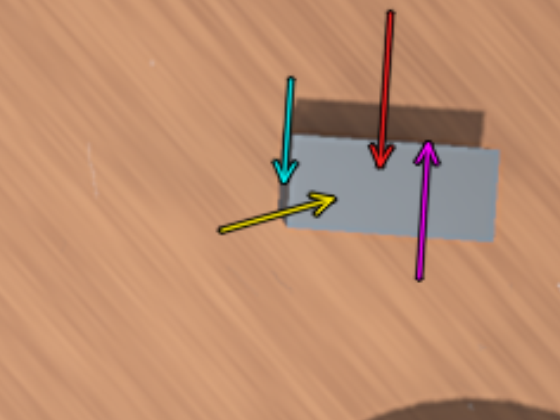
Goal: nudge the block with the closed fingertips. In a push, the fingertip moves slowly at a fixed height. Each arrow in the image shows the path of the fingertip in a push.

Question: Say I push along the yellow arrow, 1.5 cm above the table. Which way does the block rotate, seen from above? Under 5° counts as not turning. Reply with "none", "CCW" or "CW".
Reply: none
